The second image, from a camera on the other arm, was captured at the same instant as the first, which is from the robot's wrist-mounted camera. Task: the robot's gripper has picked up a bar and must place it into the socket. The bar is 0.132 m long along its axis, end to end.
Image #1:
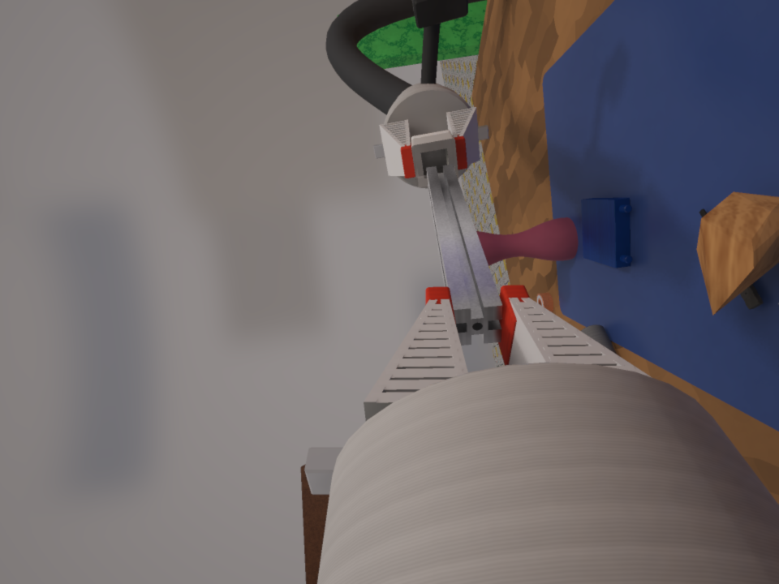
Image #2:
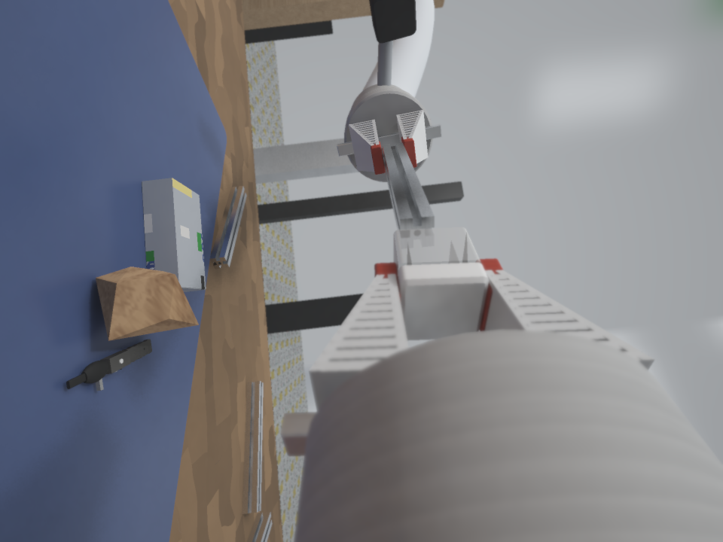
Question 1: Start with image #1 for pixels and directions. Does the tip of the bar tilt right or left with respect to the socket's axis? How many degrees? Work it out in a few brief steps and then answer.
Tip at [440, 178]
50 mm back along its center line: [449, 215]
If it were straight, that would be at [447, 207]
The difference has a component of 2.6 px right
At about 2.1 px/mm, that's 2.6 / 2.1 = 1.2 mm
Its rear end leans asin(1.2 / 50) = 1° that way, so its tip points left
Answer: 1 degree left
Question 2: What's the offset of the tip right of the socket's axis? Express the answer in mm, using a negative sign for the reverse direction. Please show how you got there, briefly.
Tip at [440, 178], socket at [435, 163]
Gap along the axis ≈ 23.9 mm
Pushed straight in, it lands at [437, 168]
Its miss has a component of 2.4 px right
Scale that way ≈ 1.59 px/mm
Offset = 2.4 / 1.59 = 1.5 mm
Answer: +1.5
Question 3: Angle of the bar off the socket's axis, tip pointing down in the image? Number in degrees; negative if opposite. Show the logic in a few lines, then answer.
Tip at [440, 178]
50 mm back along its center line: [449, 215]
If it were straight, that would be at [447, 207]
The difference has a component of 7.3 px down in the image
At about 2.0 px/mm, that's 7.3 / 2.0 = 3.6 mm
Its rear end leans asin(3.6 / 50) = 4° that way, so its tip points up in the image
Answer: -4
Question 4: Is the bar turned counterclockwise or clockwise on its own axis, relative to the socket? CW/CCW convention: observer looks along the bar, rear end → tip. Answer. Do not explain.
Clockwise
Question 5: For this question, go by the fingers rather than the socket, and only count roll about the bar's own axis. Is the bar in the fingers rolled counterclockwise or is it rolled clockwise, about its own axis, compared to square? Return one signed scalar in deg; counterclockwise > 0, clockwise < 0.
+5
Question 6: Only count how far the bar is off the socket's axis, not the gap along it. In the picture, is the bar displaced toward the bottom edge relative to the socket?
Yes
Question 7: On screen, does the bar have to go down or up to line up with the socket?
Up
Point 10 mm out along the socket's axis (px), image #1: [436, 167]
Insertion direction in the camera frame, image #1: [0.04, -0.50, 0.86]
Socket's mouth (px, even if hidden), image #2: [428, 258]
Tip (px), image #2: [417, 232]
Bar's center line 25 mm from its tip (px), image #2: [410, 210]
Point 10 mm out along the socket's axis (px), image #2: [424, 244]
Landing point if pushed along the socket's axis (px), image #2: [425, 264]
